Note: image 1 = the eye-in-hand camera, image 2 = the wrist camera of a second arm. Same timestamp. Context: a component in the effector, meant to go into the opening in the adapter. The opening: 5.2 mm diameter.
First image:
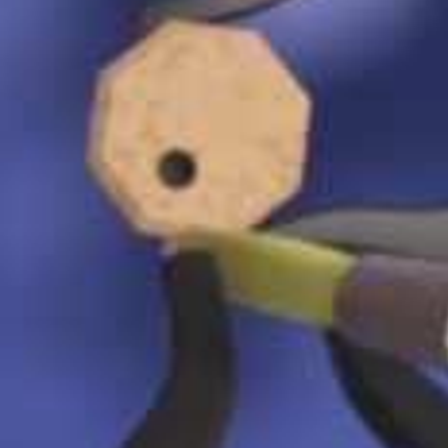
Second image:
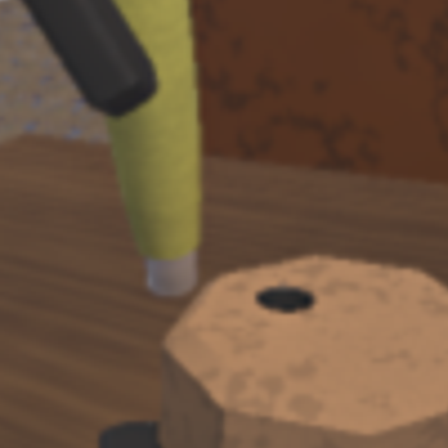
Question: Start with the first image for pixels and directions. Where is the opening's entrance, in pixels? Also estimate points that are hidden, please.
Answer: (176, 169)

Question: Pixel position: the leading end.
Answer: (178, 248)

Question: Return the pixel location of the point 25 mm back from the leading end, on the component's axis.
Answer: (258, 270)

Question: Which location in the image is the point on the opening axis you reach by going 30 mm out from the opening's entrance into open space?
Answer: (204, 161)

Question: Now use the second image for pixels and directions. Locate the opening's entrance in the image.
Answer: (285, 298)

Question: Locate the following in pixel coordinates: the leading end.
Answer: (173, 281)

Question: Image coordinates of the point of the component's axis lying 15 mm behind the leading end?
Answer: (156, 150)

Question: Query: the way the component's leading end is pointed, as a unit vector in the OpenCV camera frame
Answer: [0.13, 0.88, 0.46]

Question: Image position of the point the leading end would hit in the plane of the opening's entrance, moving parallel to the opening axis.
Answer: (172, 288)

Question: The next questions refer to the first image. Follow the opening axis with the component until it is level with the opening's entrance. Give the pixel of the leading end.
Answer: (177, 248)

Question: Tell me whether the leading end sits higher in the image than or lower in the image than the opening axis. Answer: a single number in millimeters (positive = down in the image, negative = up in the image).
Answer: +10.7

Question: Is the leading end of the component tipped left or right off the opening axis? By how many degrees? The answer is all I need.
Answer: Left, 15 deg

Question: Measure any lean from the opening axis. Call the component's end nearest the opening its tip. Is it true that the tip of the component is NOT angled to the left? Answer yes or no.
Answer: no

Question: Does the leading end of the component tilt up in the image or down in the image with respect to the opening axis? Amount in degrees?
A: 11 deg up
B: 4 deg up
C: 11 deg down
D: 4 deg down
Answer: B

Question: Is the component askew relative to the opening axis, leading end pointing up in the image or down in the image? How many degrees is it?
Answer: Up, 4 deg

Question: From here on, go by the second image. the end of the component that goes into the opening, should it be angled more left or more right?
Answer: left

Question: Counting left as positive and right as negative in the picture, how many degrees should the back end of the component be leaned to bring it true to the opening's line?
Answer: -6°
